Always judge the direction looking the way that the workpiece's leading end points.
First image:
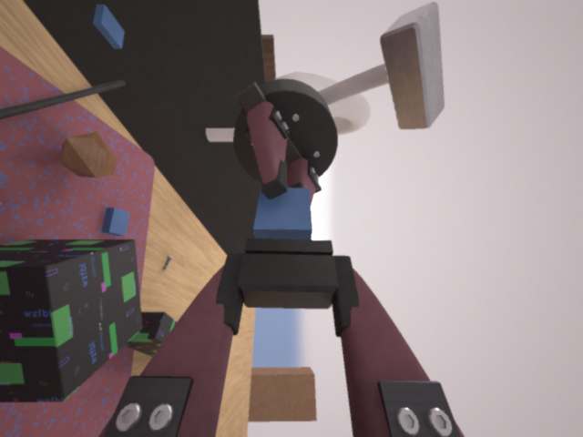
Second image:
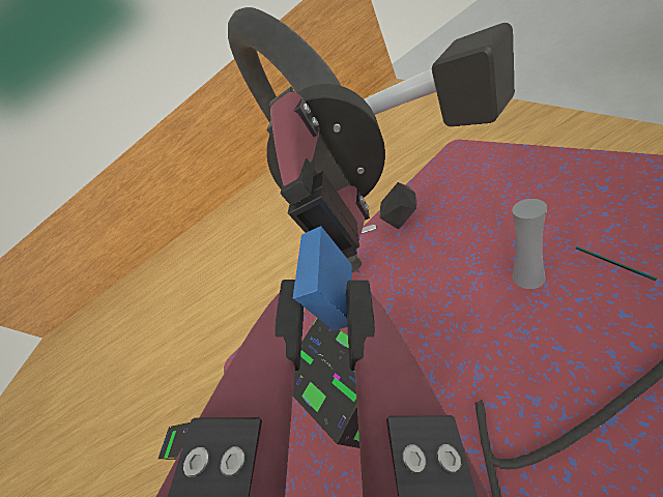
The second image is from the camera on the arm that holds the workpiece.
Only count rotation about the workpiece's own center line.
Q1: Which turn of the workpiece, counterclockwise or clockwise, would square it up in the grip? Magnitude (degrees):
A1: Clockwise, 31°
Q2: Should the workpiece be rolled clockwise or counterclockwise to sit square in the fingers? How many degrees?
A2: Clockwise, 31°
